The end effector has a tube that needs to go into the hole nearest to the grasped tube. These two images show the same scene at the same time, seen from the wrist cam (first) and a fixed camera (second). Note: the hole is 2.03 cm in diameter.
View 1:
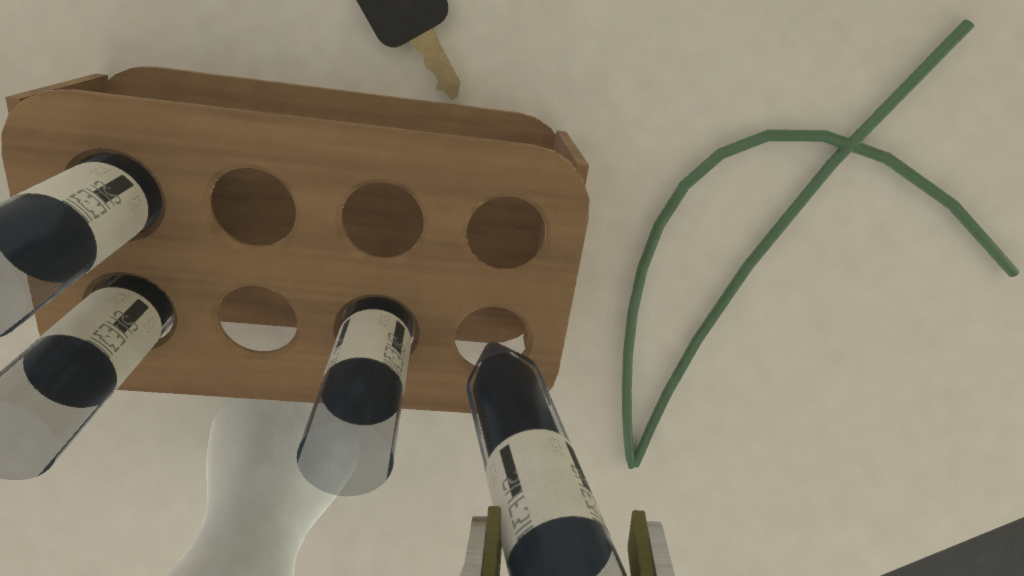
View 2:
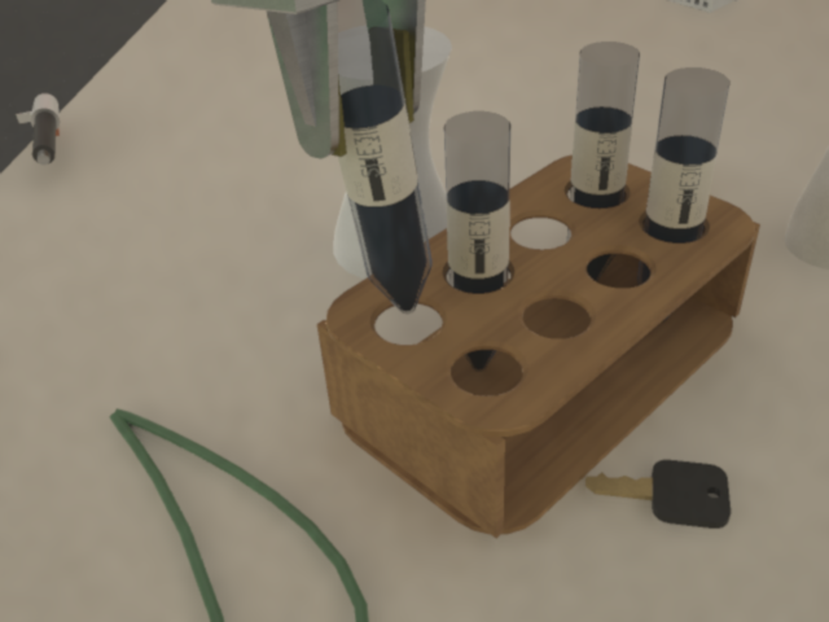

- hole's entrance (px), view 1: (491,341)
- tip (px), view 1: (492,349)
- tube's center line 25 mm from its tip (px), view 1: (510,404)
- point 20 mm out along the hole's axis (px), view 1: (495,382)
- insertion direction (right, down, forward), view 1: [-0.07, -0.44, 0.90]
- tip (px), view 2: (407,308)
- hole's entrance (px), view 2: (408,319)
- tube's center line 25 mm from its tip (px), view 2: (394,244)
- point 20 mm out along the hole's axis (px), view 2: (404,265)
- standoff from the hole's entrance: 4.3 mm
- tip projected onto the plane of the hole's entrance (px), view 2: (408,319)
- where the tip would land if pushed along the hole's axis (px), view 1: (492,341)
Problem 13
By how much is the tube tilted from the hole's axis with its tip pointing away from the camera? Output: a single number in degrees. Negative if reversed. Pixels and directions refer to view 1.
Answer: -1
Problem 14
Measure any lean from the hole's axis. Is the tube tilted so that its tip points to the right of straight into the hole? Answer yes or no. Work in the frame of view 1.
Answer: no
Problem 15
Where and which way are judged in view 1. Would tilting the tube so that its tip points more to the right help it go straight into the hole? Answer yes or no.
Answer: yes
